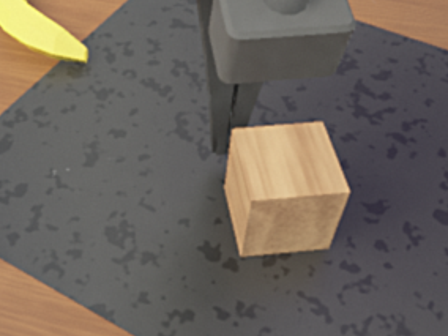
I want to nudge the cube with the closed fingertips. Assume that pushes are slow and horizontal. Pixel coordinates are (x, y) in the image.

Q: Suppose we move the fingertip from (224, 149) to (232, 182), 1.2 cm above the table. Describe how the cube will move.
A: It slides, and turns counterclockwise by about 10° (seen from above).
